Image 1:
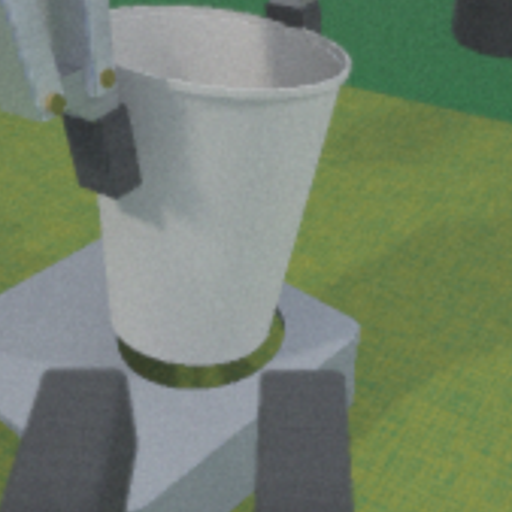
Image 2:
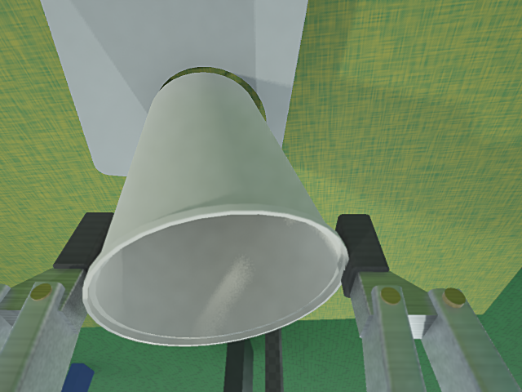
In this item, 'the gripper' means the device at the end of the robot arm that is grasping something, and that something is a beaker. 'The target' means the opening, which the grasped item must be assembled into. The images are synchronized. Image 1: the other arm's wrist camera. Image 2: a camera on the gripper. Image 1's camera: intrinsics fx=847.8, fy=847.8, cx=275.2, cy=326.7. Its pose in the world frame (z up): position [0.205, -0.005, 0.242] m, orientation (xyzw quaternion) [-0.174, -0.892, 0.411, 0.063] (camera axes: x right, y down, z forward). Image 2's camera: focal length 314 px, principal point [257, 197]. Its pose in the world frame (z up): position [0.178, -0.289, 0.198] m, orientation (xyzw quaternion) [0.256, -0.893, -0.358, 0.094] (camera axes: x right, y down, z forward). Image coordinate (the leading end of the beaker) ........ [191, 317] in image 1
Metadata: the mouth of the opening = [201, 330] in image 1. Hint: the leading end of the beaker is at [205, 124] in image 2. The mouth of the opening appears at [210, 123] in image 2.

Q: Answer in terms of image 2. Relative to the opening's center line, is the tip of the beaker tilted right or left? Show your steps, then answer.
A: Tip at [205, 124]
50 mm back along its center line: [214, 202]
If it were straight, that would be at [185, 198]
The difference has a component of 28.6 px right
At about 2.84 px/mm, that's 28.6 / 2.84 = 10.1 mm
Its back end leans asin(10.1 / 50) = 12° that way, so its tip points left
So: left
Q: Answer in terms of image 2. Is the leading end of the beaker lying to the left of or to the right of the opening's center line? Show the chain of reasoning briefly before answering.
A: Tip at [205, 124], opening at [210, 123]
Gap along the axis ≈ 5.5 mm
Pushed straight in, it lands at [206, 118]
Its miss has a component of 5.1 px left
Scale that way ≈ 2.11 px/mm
Offset = 5.1 / 2.11 = 2.4 mm
So: left
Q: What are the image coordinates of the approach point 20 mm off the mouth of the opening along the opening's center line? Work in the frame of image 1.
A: [195, 281]
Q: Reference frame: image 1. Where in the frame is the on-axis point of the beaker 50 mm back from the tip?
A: [204, 172]
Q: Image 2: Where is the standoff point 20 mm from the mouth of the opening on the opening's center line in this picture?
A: [205, 146]
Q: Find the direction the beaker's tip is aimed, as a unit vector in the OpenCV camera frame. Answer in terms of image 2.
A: [-0.18, -0.71, 0.68]
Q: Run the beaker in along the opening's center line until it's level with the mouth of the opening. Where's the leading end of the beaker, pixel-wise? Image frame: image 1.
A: [192, 330]
